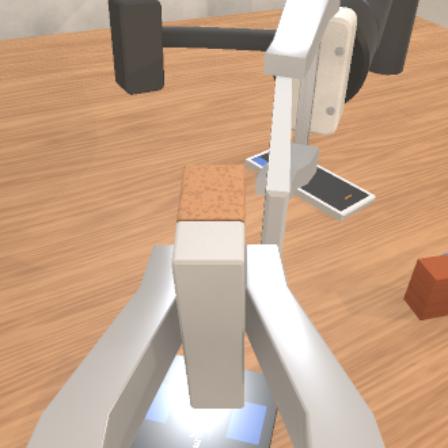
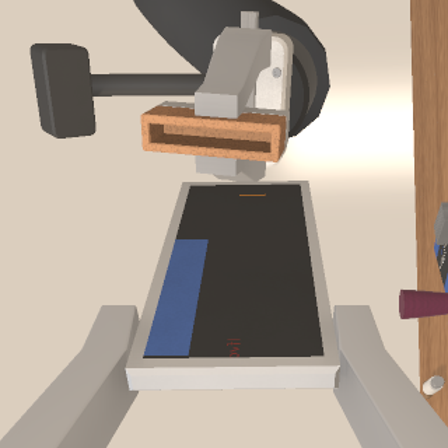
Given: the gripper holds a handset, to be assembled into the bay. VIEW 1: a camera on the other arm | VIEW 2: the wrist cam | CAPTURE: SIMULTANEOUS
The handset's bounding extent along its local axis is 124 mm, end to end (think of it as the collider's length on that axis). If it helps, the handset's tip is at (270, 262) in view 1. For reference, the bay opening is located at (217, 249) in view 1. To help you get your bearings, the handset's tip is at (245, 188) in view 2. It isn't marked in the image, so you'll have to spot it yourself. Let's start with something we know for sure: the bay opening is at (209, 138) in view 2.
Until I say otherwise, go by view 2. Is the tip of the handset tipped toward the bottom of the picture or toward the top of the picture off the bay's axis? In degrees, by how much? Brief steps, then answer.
Tip at (245, 188)
50 mm back along its center line: (242, 242)
If it were straight, that would be at (219, 231)
The difference has a component of 11.2 px toward the bottom of the picture
At about 2.75 px/mm, that's 11.2 / 2.75 = 4.1 mm
Its tail end leans asin(4.1 / 50) = 5° that way, so its tip points toward the top of the picture
Answer: 5° up
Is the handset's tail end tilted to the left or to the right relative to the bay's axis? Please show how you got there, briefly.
Tip at (245, 188)
50 mm back along its center line: (242, 242)
If it were straight, that would be at (219, 231)
The difference has a component of 21.9 px to the right
At about 2.86 px/mm, that's 21.9 / 2.86 = 7.7 mm
Its tail end leans asin(7.7 / 50) = 9° that way, so its tip points to the left
Answer: right
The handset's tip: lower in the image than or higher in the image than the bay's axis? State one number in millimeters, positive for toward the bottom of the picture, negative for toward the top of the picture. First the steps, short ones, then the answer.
Tip at (245, 188), bay at (209, 138)
Gap along the axis ≈ 13.0 mm
Pushed straight in, it lands at (251, 179)
Its miss has a component of 39.9 px toward the bottom of the picture
Scale that way ≈ 2.37 px/mm
Offset = 39.9 / 2.37 = 16.8 mm
Answer: 16.8
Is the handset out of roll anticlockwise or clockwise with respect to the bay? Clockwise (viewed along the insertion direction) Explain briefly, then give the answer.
Across its tip, its midline runs from (186, 189) to (304, 187)
Matched to the bay, that would run from (186, 186) to (304, 190)
So it's rolled about 3° anticlockwise
Answer: anticlockwise
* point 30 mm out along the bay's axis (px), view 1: (220, 184)
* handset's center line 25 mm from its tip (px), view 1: (272, 221)
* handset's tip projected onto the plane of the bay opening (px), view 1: (271, 292)
